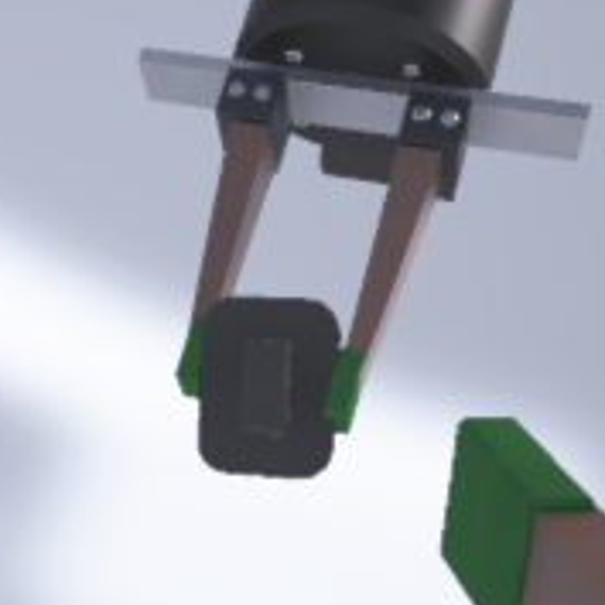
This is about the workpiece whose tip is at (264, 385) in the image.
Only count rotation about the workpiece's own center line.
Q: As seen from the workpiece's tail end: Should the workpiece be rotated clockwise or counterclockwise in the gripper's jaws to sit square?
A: counterclockwise
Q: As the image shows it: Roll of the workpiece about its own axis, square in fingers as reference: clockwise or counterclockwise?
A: counterclockwise
